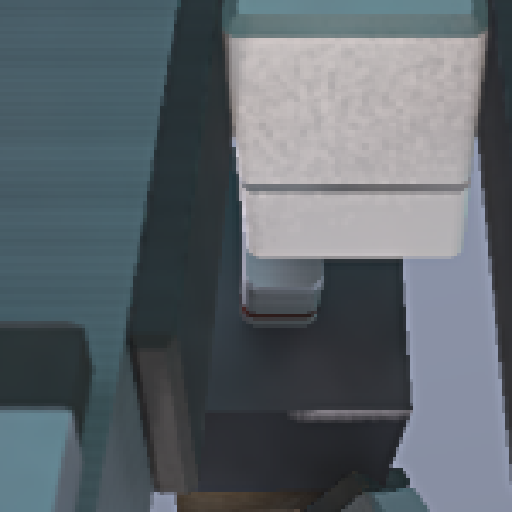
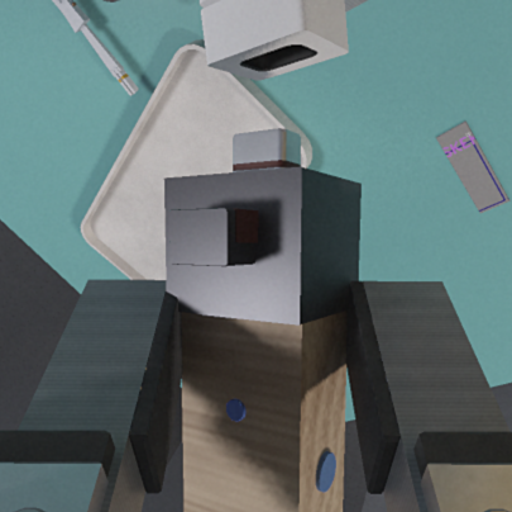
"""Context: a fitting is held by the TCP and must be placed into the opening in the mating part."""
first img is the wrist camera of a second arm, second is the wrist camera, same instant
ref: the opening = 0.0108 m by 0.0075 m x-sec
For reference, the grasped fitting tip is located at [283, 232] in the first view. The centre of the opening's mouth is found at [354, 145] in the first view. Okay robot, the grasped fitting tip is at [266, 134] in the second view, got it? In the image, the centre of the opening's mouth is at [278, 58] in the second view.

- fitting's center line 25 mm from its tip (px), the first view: [268, 356]
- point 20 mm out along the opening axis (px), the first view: [354, 285]
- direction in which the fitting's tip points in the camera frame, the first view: [0.10, -0.64, -0.77]
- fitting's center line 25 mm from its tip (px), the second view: [265, 298]
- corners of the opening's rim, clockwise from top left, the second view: [236, 63], [295, 43], [320, 54], [263, 72]
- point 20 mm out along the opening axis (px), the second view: [291, 189]
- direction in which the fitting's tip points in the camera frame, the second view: [0.01, -0.99, -0.13]
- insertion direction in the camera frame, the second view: [-0.11, -0.98, -0.17]
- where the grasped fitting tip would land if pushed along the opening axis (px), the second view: [257, 51]
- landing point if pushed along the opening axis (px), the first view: [277, 144]

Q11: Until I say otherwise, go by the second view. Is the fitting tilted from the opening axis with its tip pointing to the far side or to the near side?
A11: far side

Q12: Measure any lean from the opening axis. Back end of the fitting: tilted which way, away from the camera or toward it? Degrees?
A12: Toward the camera, 3°

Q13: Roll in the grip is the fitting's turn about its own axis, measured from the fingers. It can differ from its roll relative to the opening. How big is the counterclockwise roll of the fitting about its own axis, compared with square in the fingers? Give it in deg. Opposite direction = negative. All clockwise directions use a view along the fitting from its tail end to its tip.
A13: 32

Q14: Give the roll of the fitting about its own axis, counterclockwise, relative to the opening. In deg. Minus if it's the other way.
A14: -3

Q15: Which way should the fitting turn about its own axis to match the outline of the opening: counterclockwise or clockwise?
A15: counterclockwise

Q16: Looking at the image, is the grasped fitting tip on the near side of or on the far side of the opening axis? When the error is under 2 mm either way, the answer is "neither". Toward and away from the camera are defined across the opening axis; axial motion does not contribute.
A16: near side

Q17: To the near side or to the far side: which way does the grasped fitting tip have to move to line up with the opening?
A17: far side

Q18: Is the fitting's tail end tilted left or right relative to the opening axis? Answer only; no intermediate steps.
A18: left

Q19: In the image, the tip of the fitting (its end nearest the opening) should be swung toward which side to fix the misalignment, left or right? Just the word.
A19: left
